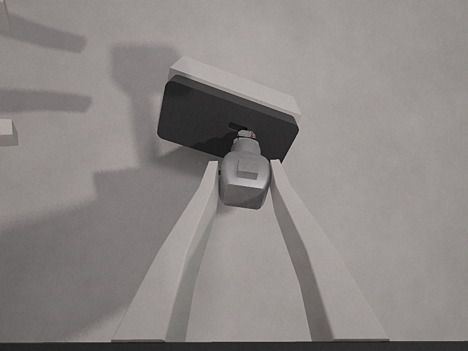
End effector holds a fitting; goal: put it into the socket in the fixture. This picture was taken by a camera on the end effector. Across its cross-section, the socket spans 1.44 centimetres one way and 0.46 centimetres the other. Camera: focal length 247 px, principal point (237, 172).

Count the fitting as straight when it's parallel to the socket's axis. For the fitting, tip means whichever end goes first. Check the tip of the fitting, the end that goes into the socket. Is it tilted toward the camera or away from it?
Toward the camera

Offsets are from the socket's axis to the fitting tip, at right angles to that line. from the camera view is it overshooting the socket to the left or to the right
to the right

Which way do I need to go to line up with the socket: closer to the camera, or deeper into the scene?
Closer to the camera.

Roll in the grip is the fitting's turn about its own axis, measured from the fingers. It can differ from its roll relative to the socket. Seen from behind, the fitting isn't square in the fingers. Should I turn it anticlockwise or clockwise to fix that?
anticlockwise

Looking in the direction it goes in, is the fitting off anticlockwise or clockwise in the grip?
clockwise

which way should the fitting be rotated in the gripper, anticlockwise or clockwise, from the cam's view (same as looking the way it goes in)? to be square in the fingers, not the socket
anticlockwise

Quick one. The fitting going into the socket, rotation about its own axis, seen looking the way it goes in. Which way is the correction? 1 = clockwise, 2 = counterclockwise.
1
